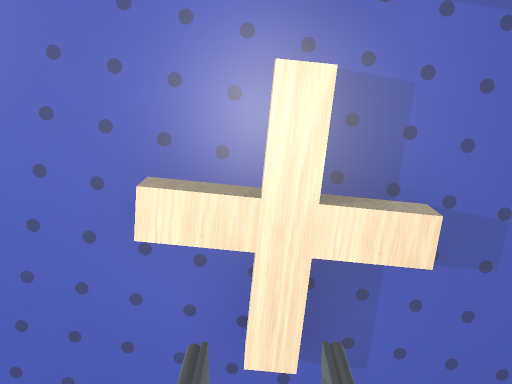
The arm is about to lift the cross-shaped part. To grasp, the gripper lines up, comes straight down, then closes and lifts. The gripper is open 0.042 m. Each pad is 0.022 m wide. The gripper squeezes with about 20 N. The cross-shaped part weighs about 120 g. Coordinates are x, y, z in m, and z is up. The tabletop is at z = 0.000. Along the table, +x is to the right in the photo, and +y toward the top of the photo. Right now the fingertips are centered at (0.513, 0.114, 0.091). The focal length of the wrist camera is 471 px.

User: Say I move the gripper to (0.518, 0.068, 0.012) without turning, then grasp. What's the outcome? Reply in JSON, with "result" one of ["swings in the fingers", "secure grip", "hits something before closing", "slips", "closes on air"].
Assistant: {"result": "secure grip"}
